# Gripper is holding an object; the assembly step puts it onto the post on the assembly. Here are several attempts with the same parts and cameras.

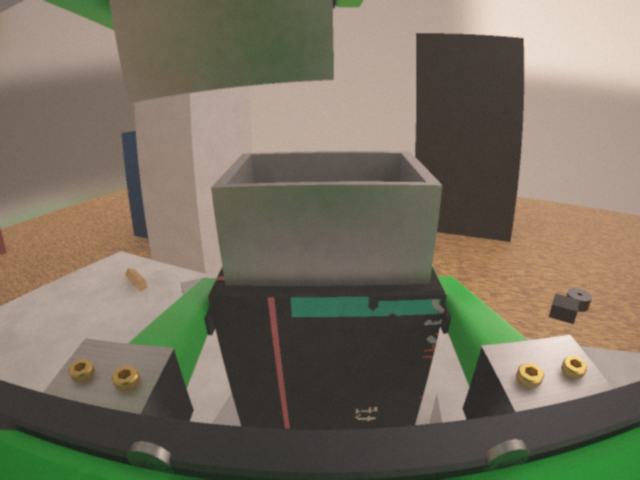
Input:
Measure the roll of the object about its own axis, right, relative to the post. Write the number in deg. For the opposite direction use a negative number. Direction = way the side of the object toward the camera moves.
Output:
5
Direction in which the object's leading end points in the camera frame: [0.03, 0.78, 0.62]
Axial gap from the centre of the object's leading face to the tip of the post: 19 mm

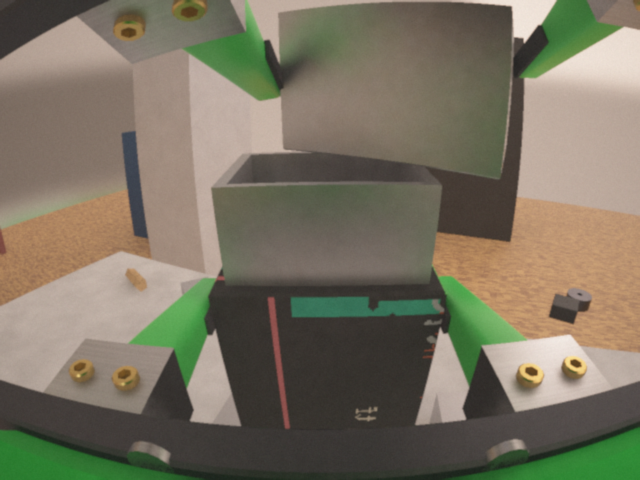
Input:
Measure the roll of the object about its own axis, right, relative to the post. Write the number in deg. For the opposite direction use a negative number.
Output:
-29
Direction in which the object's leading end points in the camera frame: [0.02, 0.90, 0.44]
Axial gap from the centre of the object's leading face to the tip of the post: 2 mm

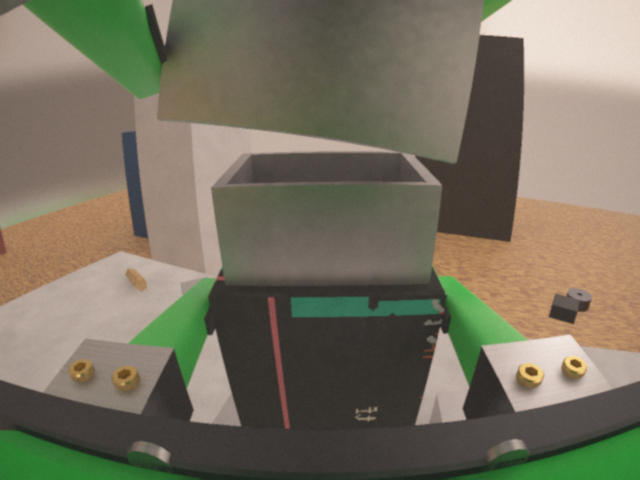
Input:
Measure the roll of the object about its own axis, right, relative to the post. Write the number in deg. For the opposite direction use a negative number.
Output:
-1
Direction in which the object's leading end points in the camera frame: [-0.15, 0.93, 0.35]
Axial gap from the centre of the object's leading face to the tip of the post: 8 mm

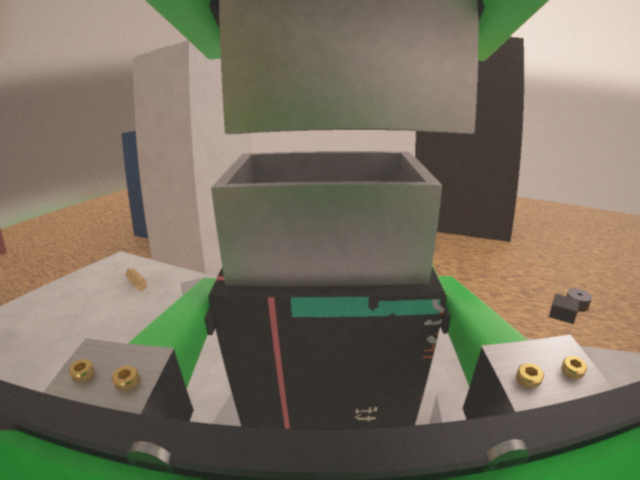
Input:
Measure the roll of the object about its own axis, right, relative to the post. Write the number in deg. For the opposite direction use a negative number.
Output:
5
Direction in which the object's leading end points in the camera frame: [0.01, 0.91, 0.41]
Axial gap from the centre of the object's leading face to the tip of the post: 8 mm

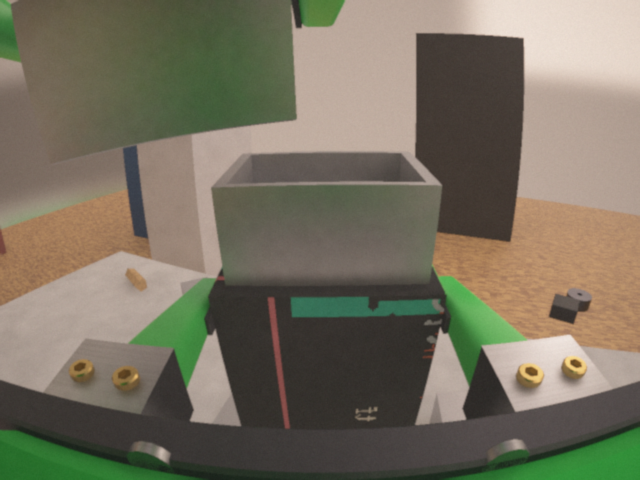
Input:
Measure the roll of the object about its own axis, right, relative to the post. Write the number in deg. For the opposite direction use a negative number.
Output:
13
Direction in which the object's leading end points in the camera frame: [0.02, 0.79, 0.61]
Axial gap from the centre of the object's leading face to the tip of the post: 12 mm

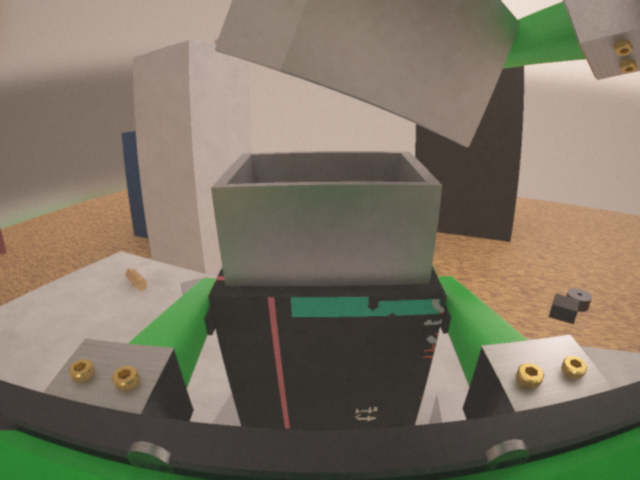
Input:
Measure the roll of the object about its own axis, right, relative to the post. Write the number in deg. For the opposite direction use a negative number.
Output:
33
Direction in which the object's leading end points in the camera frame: [-0.35, 0.85, 0.39]
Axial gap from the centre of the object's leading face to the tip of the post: 14 mm

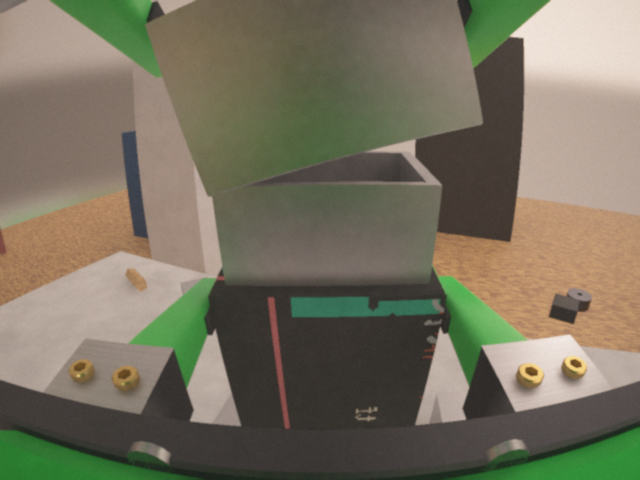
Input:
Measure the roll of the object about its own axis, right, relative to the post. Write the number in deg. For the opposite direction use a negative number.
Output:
0
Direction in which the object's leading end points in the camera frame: [0.28, 0.86, 0.42]
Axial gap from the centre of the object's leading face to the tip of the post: 6 mm

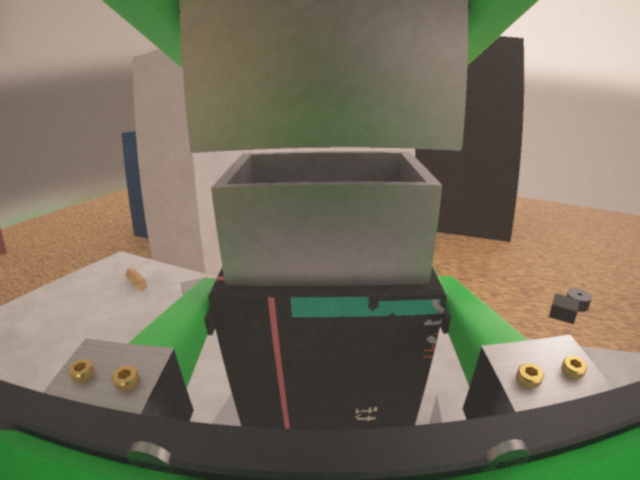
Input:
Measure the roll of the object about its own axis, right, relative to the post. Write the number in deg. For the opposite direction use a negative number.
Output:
0
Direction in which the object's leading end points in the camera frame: [0.02, 0.90, 0.44]
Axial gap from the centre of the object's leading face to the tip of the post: 7 mm
